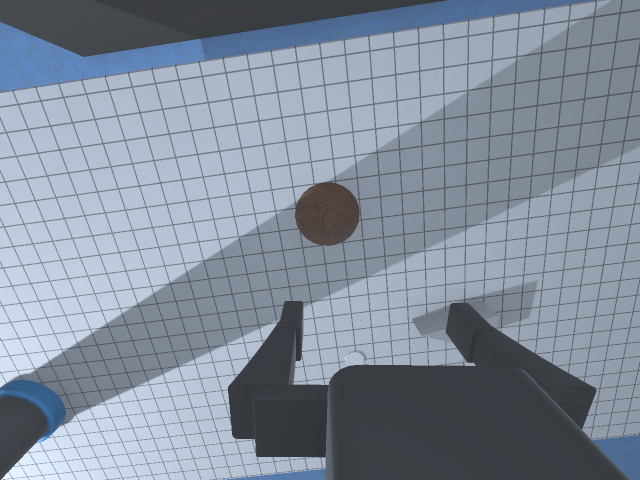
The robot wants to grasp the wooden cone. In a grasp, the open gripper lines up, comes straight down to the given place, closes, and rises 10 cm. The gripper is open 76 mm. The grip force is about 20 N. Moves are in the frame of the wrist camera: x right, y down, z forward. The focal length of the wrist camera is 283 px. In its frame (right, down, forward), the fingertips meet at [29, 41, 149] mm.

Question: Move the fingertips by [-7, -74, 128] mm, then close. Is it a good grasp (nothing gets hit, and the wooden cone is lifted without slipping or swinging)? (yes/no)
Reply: no

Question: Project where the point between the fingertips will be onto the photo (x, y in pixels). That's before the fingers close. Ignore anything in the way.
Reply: [343, 206]
